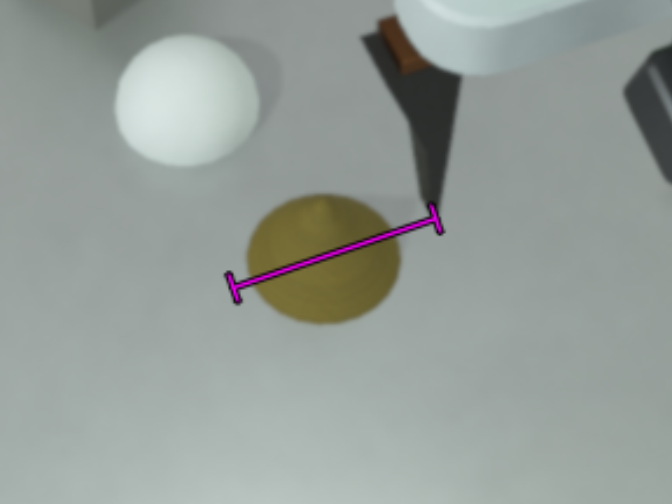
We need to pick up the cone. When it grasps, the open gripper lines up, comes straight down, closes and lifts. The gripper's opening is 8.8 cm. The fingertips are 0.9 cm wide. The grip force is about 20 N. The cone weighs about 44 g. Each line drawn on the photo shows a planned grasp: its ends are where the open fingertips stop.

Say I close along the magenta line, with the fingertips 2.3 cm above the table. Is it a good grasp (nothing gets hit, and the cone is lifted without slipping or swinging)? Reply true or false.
false
